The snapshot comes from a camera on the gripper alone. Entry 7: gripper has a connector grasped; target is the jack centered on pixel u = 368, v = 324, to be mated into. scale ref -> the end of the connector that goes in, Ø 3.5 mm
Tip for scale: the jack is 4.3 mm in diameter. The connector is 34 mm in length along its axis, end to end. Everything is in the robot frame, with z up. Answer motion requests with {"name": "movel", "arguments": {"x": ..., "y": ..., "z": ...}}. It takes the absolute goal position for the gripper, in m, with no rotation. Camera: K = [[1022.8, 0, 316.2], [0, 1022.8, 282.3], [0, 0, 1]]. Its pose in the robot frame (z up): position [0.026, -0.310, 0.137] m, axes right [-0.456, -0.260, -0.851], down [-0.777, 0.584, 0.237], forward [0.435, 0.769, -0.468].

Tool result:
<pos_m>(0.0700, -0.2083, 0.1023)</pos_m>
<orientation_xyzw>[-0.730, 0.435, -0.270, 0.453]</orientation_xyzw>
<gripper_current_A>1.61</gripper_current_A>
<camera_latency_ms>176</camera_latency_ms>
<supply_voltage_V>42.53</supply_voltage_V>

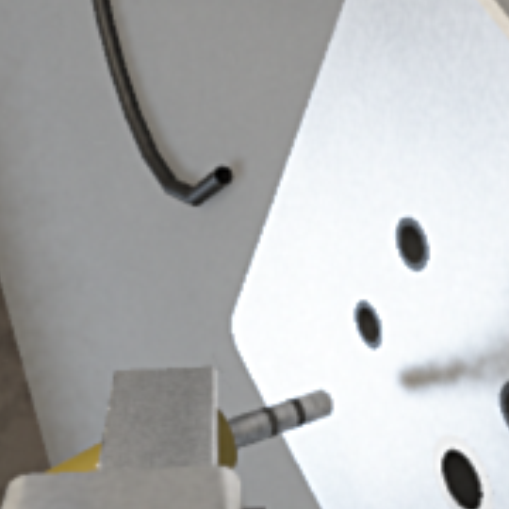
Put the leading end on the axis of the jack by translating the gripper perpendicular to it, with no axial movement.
{"name": "movel", "arguments": {"x": 0.0742, "y": -0.2160, "z": 0.1023}}

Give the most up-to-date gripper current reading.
1.61 A
